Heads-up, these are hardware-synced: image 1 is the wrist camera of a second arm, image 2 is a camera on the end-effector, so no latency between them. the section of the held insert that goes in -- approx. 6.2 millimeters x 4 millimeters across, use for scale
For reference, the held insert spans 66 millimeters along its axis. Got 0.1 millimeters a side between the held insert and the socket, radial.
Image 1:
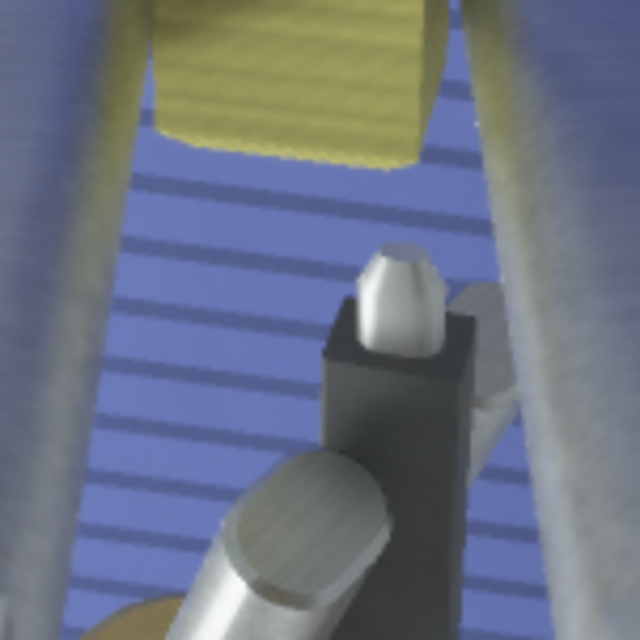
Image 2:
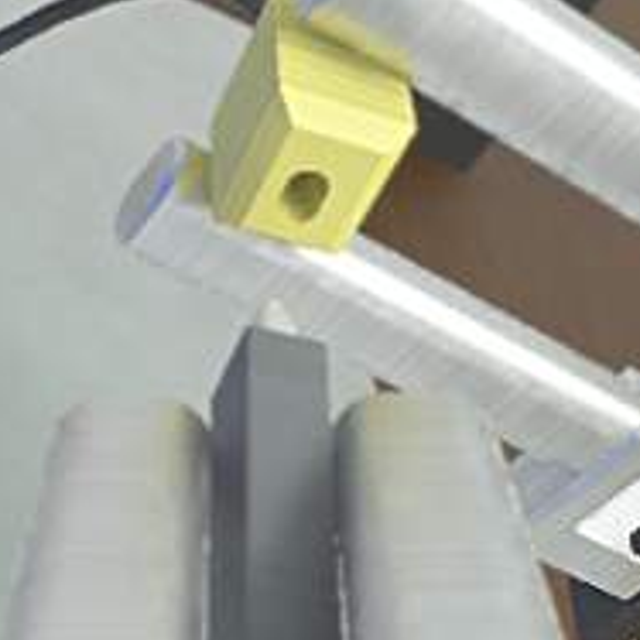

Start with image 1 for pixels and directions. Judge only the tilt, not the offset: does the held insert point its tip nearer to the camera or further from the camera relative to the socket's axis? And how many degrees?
2 degrees nearer

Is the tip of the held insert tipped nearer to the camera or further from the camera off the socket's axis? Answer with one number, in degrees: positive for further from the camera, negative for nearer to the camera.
-2

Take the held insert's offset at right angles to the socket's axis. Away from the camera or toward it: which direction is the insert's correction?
Toward the camera.

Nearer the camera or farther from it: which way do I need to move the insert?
Nearer the camera.

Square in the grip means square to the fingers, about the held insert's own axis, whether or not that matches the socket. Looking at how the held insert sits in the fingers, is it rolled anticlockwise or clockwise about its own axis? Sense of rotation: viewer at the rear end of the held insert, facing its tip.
clockwise

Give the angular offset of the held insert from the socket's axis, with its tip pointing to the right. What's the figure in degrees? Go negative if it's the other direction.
0
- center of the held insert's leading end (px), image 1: (403, 251)
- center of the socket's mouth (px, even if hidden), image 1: (323, 119)
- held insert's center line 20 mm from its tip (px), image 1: (396, 469)
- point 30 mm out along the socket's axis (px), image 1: (318, 470)
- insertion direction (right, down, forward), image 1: [0.01, -0.91, -0.41]
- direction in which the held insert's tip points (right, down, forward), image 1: [0.00, -0.90, -0.44]
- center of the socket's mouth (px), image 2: (302, 197)
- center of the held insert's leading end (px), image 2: (266, 313)
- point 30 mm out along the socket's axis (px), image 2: (323, 437)
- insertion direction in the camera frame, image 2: [-0.01, -0.75, 0.67]
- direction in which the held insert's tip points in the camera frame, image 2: [0.02, -0.74, 0.67]
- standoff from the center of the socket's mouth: 1.10 cm
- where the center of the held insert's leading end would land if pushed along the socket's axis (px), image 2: (261, 234)
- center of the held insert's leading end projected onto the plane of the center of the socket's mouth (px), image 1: (408, 115)

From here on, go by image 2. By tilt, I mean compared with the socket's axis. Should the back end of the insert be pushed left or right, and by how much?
Right, 2°

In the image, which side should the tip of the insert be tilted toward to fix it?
Left
